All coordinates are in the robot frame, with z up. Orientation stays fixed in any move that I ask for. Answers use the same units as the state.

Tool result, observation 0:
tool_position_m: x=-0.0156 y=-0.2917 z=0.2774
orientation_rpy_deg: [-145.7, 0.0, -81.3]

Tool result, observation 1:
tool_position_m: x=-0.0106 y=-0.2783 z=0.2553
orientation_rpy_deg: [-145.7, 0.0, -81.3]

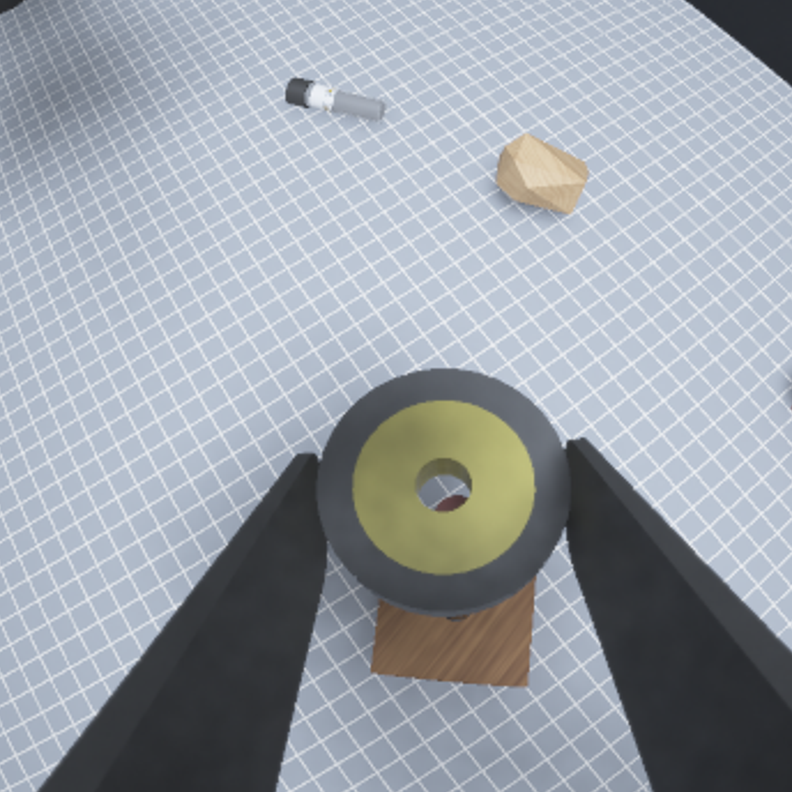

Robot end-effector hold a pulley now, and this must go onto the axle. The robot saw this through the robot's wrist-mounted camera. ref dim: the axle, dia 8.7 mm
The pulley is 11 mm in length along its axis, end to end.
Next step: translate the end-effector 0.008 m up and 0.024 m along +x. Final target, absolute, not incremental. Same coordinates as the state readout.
x=0.0134 y=-0.2783 z=0.2633
